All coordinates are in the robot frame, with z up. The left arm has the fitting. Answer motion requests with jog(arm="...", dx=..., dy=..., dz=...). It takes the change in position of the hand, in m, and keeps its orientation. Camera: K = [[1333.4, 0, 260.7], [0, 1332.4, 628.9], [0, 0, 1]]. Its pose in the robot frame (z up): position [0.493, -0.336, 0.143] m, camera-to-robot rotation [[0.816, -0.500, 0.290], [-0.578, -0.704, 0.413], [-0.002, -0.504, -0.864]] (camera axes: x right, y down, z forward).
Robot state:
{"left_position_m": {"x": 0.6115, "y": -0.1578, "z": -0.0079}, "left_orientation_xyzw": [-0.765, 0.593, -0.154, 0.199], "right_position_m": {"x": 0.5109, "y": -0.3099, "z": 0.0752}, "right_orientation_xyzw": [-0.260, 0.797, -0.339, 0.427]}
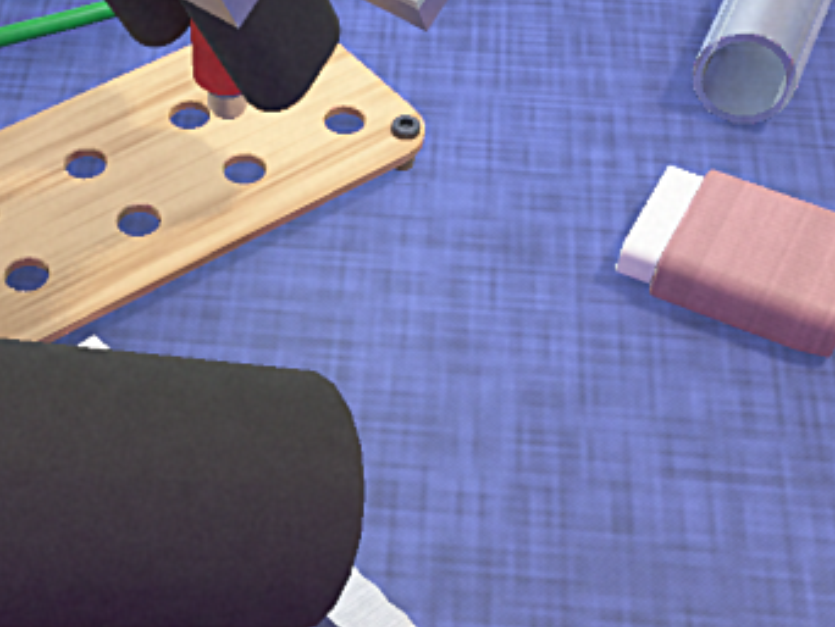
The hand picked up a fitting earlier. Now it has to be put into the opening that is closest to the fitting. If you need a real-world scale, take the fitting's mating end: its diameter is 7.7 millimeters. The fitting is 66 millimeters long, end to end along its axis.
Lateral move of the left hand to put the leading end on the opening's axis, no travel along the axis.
jog(arm="left", dx=0.0003, dy=-0.0047, dz=0.0000)
